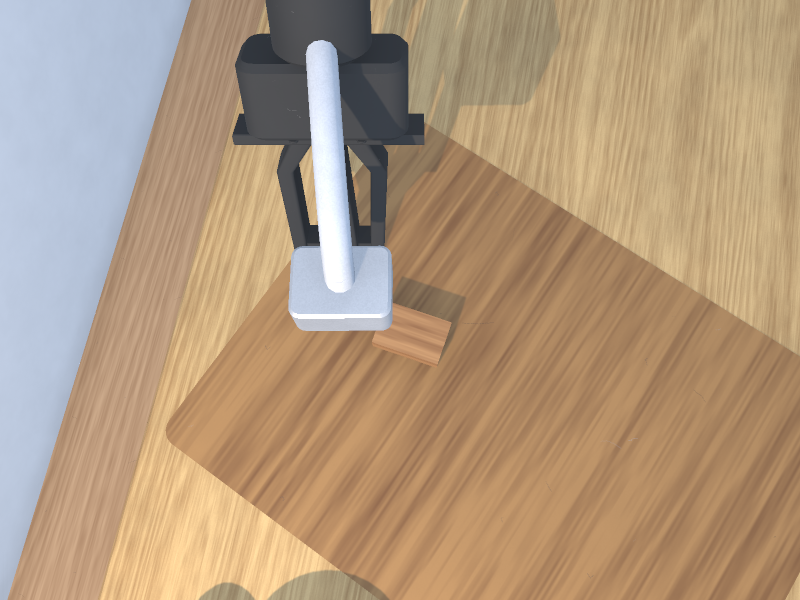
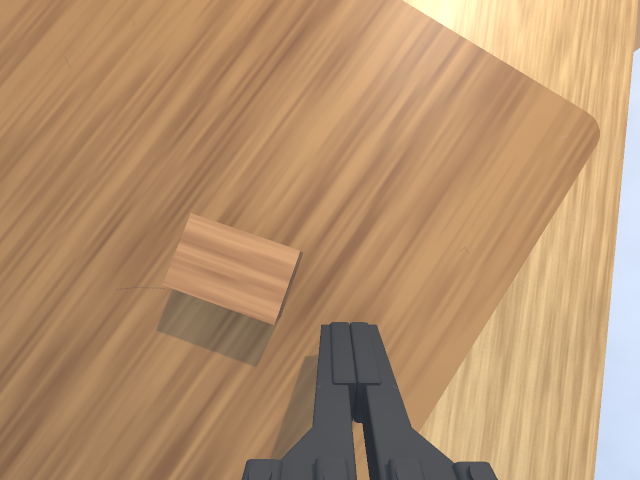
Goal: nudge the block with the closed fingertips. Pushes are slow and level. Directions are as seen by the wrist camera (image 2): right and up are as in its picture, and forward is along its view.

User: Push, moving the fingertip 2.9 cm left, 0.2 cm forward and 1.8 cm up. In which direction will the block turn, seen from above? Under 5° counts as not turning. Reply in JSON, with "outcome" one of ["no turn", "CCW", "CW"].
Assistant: {"outcome": "no turn"}
